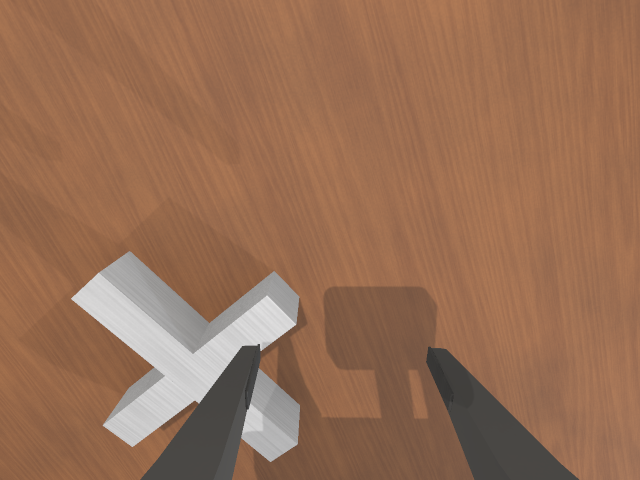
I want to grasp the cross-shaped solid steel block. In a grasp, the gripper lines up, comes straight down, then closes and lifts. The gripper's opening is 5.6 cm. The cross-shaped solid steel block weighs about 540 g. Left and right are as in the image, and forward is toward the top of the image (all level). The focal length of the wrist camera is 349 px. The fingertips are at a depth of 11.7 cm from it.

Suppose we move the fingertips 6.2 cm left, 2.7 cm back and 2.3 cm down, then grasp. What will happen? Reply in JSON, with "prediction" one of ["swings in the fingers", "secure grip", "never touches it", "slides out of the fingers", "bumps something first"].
{"prediction": "secure grip"}
